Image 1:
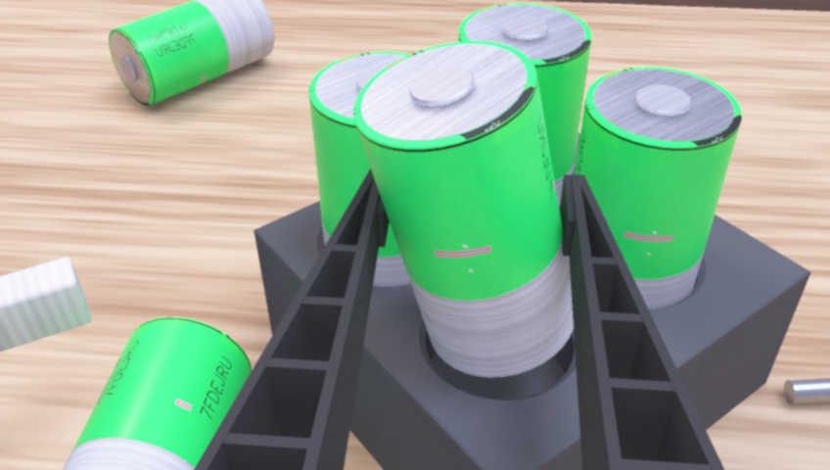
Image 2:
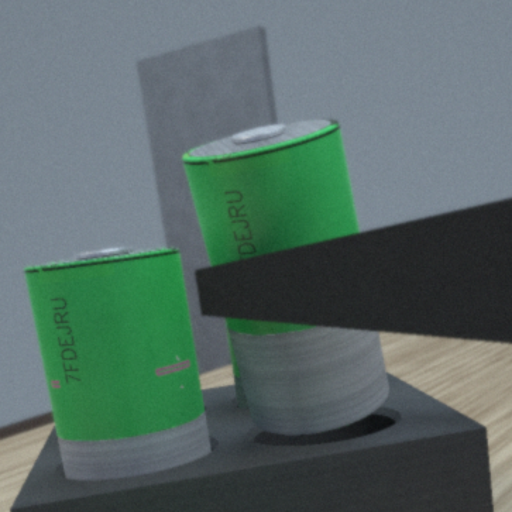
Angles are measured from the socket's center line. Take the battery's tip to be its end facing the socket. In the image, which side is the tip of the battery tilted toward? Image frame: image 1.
Right

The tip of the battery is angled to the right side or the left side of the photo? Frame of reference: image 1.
It is angled to the right side.

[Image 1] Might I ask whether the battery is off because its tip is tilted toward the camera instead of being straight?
No
